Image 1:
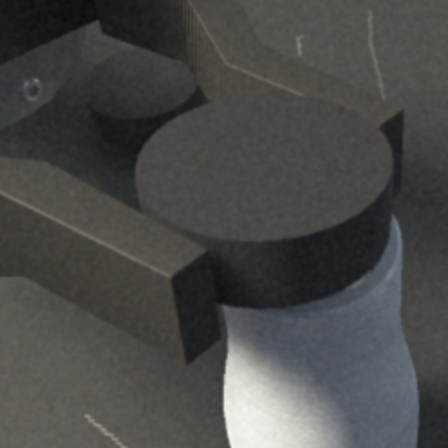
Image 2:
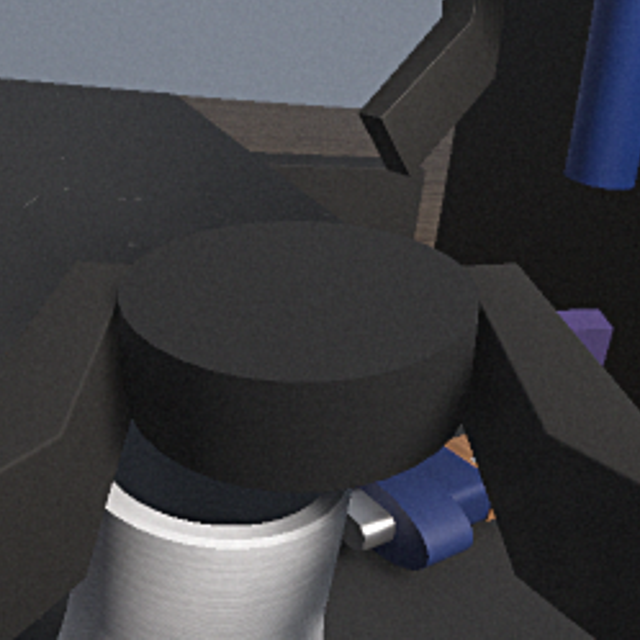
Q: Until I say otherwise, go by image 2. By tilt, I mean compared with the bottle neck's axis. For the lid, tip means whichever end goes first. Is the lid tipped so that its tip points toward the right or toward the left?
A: Its tip points toward the right.
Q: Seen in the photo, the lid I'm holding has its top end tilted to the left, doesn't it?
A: Yes
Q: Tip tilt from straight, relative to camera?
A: 4° away from the camera.
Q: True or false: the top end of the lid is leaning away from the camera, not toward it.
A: False
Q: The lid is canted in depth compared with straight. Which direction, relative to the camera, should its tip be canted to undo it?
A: Toward the camera
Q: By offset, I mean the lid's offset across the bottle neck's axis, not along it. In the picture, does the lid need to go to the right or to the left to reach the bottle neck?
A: It needs to go to the left.
